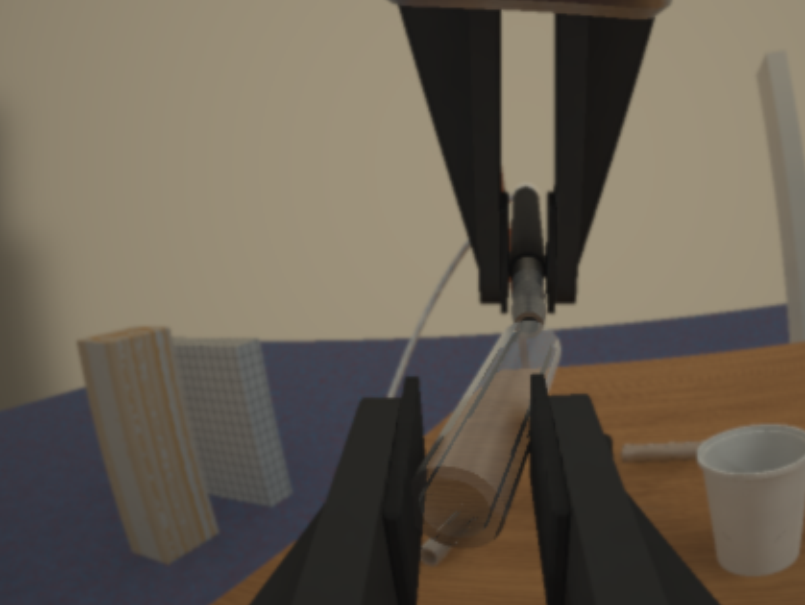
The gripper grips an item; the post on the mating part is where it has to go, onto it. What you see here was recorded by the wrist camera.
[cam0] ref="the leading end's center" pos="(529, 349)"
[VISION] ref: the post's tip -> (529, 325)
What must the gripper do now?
Swing the item's rear end 10° to the right and 6° further from the camera, pivoting on its leading end. Move the item 1 mm further from the camera. Then guide it straight on.
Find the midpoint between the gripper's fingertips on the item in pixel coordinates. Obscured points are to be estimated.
(476, 426)
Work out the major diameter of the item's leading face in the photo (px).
63
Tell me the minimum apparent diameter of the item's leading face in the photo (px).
57
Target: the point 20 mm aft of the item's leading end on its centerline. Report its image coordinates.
(504, 404)
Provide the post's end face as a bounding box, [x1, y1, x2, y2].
[514, 311, 543, 338]
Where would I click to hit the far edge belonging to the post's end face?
(529, 338)
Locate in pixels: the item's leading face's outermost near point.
(529, 319)
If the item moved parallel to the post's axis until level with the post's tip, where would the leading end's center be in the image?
(528, 318)
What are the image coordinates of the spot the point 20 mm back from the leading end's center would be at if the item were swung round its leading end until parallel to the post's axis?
(531, 418)
